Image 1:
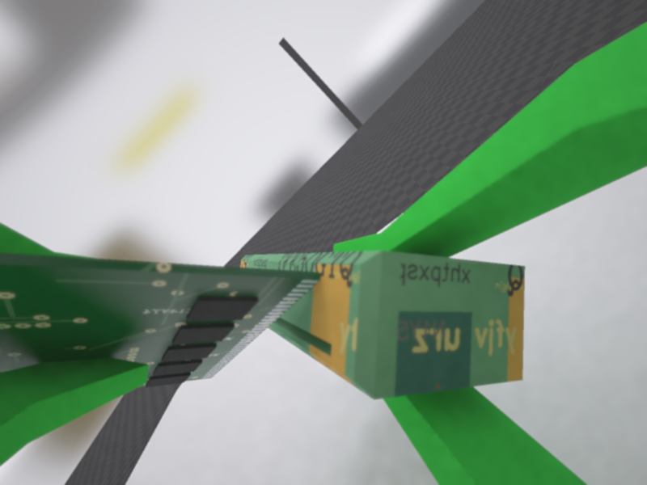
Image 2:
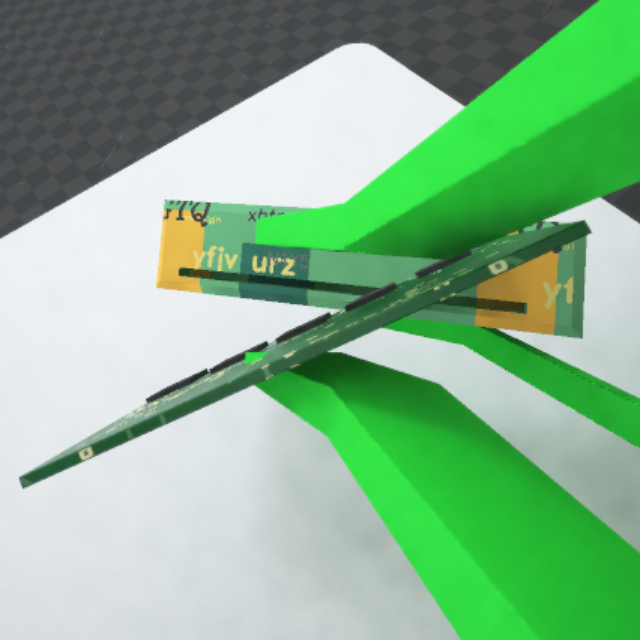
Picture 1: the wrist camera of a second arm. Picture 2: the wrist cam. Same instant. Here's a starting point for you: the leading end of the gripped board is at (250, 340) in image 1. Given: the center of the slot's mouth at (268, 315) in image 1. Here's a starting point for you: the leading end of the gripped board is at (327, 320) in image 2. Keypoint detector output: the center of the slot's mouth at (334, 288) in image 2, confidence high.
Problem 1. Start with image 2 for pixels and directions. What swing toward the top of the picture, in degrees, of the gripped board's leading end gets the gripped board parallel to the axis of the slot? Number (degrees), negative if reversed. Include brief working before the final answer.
Leading end at (327, 320)
50 mm back along its center line: (290, 355)
If it were straight, that would be at (243, 348)
The difference has a component of 5.2 px toward the bottom of the picture
At about 7.48 px/mm, that's 5.2 / 7.48 = 0.7 mm
Its tail end leans asin(0.7 / 50) = 1° that way, so its leading end points toward the top of the picture
So: -1
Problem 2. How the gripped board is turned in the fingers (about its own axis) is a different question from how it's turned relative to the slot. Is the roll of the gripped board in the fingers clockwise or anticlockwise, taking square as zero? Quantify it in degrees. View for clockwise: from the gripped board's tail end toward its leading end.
anticlockwise, 31°
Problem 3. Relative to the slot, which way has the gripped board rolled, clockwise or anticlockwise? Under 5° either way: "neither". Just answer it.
anticlockwise
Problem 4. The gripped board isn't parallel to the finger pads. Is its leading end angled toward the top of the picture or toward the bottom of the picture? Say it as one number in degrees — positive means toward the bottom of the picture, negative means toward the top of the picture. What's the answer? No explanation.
0
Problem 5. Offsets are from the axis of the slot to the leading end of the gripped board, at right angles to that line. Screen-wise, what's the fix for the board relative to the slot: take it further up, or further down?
Take it further up on the screen.
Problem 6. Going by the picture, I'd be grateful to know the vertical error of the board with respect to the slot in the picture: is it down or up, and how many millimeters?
Down, 6.7 mm
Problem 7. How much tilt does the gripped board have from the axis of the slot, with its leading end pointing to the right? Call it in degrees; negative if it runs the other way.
-7
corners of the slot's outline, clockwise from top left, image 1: (240, 297), (328, 342), (328, 355), (240, 302)
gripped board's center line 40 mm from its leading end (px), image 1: (68, 352)
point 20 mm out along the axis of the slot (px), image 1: (192, 315)
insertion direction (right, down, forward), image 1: [0.90, 0.10, 0.43]
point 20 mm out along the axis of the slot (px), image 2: (311, 291)
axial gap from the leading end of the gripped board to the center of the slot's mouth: 4.5 mm
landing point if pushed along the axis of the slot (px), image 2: (332, 318)
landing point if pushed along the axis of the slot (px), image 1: (266, 339)
